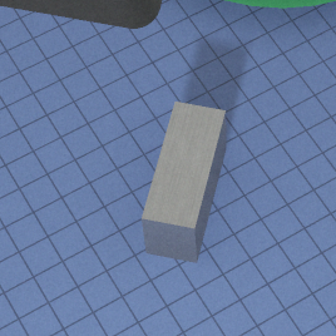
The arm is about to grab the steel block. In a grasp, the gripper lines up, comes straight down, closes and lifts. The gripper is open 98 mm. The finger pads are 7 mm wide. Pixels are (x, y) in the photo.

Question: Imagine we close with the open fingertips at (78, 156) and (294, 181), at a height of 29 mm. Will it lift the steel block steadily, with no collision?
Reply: Yes
